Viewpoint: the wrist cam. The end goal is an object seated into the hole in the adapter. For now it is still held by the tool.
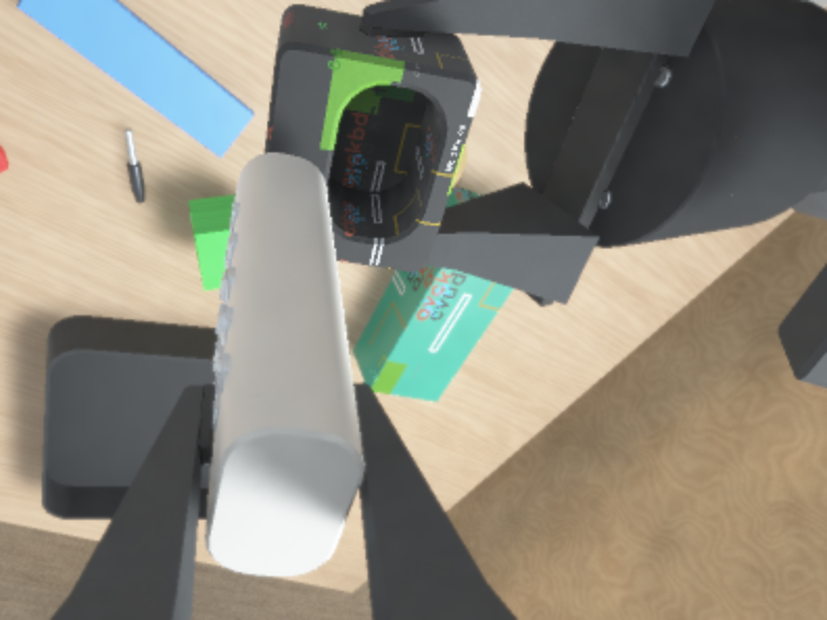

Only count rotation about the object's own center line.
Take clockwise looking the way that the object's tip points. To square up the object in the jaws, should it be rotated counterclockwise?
Yes
